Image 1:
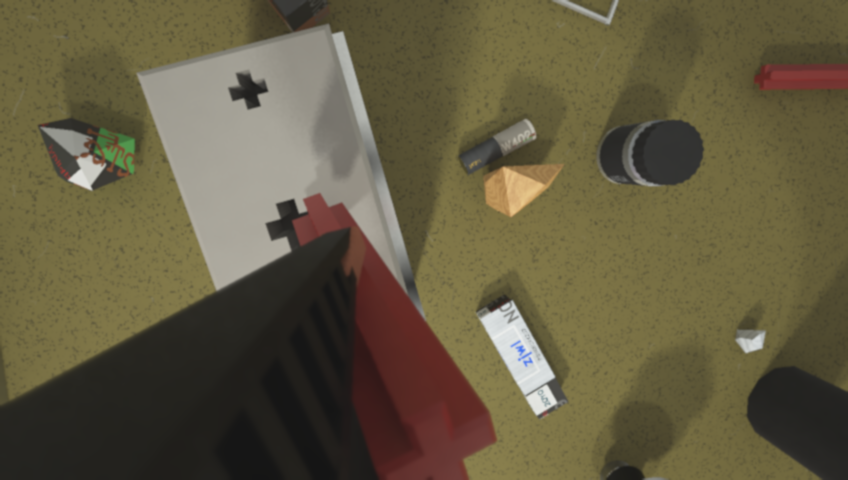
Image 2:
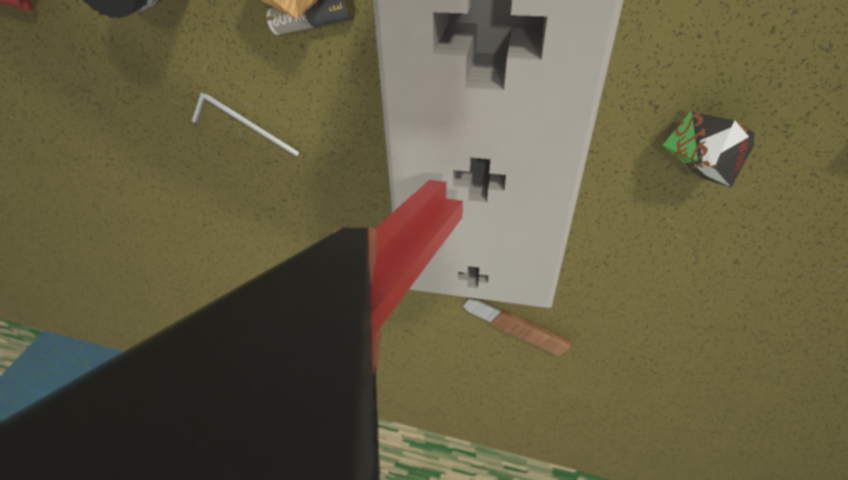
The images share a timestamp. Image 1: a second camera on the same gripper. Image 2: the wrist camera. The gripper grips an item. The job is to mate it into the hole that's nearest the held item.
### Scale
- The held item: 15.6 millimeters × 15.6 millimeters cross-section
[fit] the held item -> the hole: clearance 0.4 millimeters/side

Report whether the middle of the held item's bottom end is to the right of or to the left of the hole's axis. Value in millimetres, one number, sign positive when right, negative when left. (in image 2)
-10.3
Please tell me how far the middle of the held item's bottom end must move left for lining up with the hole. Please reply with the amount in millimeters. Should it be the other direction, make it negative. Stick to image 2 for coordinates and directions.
-10.3
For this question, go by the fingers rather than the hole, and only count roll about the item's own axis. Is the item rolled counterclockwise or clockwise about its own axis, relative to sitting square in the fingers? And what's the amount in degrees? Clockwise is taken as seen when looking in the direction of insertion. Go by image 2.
0 degrees
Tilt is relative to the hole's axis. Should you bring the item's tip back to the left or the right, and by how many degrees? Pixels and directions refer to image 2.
The left, 12°
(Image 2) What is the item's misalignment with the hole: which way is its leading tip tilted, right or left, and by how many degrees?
Right, 12 degrees
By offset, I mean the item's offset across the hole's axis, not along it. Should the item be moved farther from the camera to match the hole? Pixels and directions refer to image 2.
No
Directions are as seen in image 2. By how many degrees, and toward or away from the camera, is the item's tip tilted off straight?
14 degrees, away from the camera.
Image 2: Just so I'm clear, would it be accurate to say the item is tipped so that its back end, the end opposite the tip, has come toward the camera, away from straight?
Yes
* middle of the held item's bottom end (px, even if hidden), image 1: [320, 218]
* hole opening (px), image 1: [292, 225]
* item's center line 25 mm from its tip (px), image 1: [335, 248]
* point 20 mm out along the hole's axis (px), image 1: [282, 233]
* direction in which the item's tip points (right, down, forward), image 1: [-0.34, -0.34, 0.87]
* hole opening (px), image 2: [478, 180]
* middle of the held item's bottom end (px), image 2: [438, 204]
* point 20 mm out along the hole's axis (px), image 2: [470, 221]
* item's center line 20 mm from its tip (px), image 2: [413, 232]
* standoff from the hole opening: 13.1 mm
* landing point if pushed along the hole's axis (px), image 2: [445, 179]
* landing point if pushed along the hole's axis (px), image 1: [323, 214]
